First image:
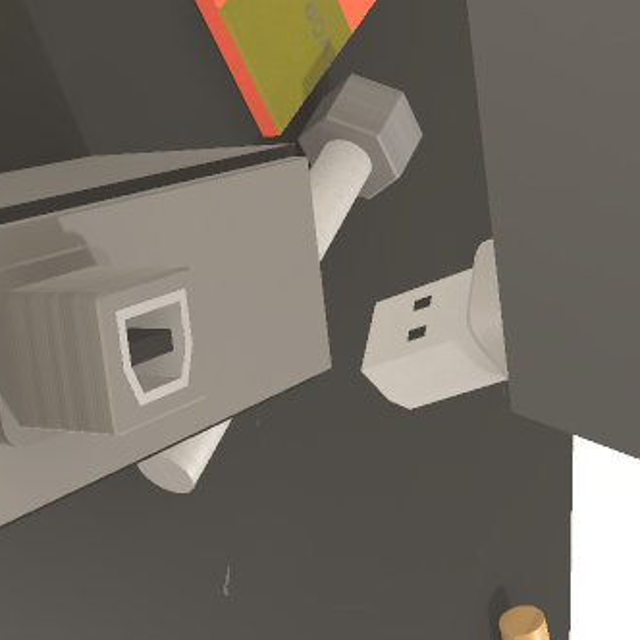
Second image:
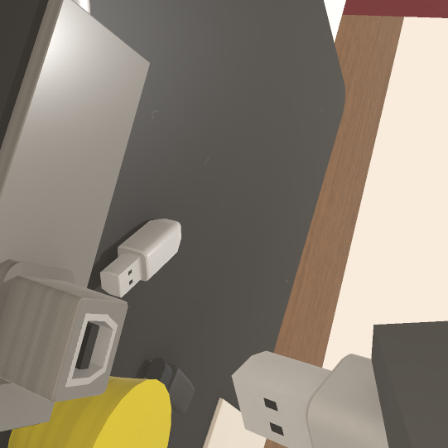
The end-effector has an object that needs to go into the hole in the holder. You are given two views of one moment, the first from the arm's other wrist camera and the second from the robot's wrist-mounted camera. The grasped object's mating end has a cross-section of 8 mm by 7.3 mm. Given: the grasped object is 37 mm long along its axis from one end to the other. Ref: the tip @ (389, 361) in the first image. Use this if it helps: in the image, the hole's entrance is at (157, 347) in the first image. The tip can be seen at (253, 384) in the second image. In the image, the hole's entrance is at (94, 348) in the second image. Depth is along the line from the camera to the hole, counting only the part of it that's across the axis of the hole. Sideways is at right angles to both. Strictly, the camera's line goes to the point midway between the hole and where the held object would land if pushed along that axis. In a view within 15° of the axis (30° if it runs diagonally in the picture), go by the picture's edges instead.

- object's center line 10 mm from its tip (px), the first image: (484, 330)
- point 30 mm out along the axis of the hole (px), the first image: (426, 358)
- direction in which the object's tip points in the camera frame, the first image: [-0.80, 0.31, 0.51]
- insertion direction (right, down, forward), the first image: [-0.84, 0.01, 0.54]
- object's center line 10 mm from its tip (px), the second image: (320, 408)
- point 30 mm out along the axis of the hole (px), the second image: (285, 424)
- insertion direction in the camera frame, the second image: [-0.86, -0.13, 0.50]
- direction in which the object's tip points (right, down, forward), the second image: [-0.70, 0.02, 0.71]
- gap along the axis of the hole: 24 mm
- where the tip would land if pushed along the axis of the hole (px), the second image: (104, 329)
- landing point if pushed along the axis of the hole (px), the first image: (178, 353)

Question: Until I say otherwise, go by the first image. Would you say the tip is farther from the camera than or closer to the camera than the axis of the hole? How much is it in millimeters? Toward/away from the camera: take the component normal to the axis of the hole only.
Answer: 3 mm farther

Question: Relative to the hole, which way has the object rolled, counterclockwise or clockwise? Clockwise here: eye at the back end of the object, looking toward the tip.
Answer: counterclockwise

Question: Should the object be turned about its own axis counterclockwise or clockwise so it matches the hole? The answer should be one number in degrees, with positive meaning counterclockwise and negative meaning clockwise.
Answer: -37

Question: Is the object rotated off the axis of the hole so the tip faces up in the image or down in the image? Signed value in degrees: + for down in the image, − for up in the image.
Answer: 18

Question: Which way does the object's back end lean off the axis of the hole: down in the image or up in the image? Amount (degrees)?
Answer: 18 deg up
